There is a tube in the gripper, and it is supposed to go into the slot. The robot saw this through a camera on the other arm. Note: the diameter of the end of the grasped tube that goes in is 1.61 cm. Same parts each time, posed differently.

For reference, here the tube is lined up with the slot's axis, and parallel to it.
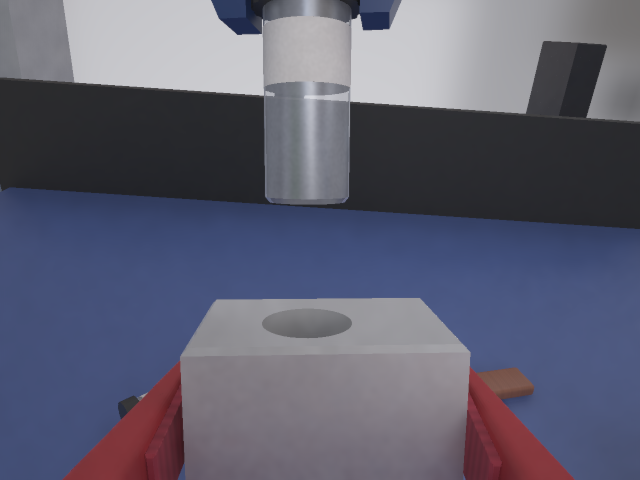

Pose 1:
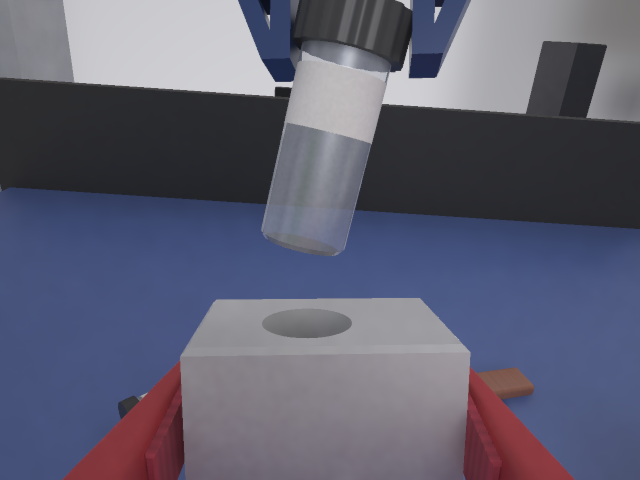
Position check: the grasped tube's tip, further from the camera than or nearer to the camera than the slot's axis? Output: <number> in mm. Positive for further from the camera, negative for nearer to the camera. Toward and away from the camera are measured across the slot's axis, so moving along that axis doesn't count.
-3.1
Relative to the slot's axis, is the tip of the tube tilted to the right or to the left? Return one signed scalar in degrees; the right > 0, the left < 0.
-13
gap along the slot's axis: 16.4 mm

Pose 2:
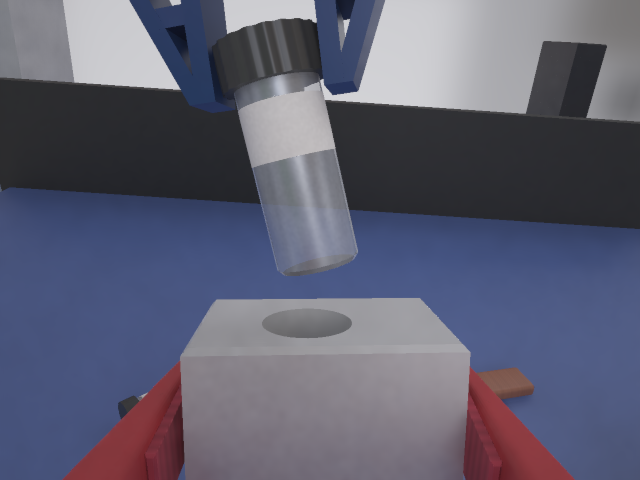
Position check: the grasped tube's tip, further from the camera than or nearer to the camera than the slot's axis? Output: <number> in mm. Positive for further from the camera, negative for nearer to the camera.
-1.0
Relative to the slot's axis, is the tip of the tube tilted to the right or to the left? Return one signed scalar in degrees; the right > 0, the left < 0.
13
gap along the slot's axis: 12.0 mm
